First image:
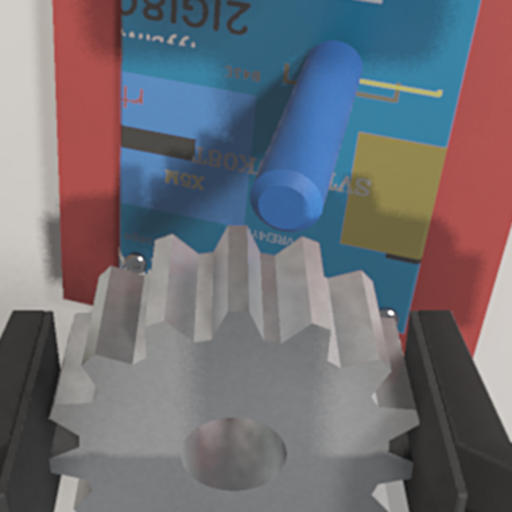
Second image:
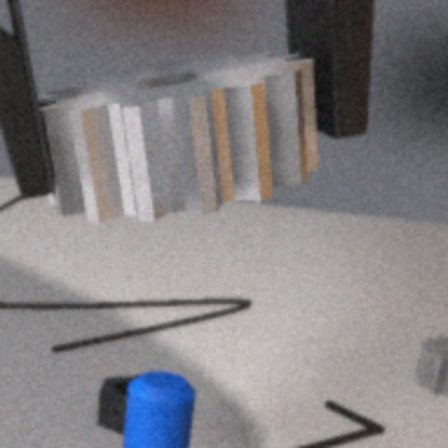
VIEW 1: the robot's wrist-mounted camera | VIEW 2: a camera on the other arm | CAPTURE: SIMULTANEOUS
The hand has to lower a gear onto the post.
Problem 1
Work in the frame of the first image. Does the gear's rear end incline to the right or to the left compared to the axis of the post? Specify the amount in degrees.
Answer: right, 14°
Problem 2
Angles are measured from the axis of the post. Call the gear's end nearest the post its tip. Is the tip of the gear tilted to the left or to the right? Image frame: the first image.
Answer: The tip is tilted to the left.
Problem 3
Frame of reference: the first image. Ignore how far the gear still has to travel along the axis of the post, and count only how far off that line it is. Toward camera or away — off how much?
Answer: 2.8 mm away from the camera.
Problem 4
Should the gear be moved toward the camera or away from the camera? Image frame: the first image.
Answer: toward the camera
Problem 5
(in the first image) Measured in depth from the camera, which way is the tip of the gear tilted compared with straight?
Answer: Away from the camera
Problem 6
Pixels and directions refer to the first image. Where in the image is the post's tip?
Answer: x=283, y=207
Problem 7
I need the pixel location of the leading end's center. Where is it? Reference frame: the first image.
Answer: x=233, y=361
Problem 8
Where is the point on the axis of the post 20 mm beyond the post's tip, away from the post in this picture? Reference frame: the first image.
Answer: x=257, y=279
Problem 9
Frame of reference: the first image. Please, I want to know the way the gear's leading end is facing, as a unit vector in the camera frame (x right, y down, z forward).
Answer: [0.00, -0.50, 0.86]
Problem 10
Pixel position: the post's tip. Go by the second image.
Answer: x=163, y=379
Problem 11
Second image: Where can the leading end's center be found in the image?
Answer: x=182, y=182
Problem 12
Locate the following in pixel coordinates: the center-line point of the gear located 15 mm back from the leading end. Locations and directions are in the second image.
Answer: x=170, y=89
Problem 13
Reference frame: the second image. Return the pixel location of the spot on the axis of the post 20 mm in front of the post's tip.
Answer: x=175, y=273
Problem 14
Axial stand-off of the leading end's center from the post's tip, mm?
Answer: 35.1 mm
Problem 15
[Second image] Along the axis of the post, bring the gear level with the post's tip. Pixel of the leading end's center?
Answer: x=161, y=374
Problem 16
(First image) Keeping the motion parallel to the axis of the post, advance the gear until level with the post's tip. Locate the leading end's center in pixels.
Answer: x=282, y=221
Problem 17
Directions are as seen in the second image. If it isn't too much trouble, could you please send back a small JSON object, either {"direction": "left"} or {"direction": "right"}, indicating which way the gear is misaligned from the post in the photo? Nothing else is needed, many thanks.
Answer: {"direction": "left"}
